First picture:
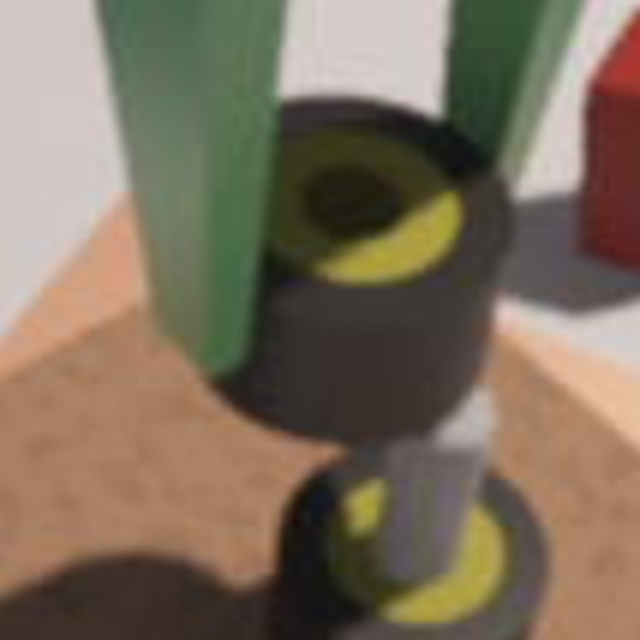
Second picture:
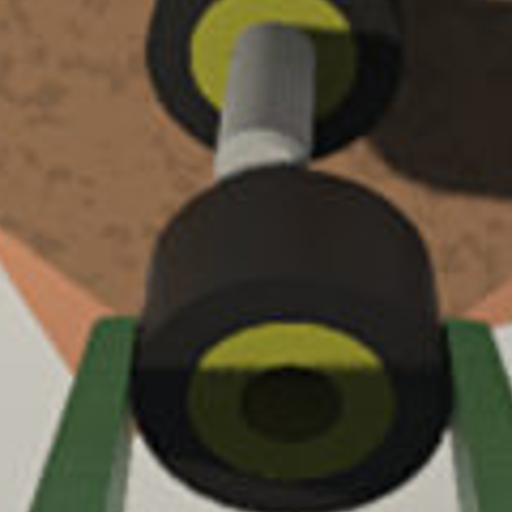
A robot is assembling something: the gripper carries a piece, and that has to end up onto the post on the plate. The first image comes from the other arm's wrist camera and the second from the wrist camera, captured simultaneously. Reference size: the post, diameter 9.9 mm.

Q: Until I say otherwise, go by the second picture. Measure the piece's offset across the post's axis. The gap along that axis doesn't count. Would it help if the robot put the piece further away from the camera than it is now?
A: No
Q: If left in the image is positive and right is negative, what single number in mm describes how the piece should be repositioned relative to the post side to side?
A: +4.0 mm
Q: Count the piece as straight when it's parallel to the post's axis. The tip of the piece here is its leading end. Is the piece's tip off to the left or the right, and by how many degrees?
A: The left, 3°
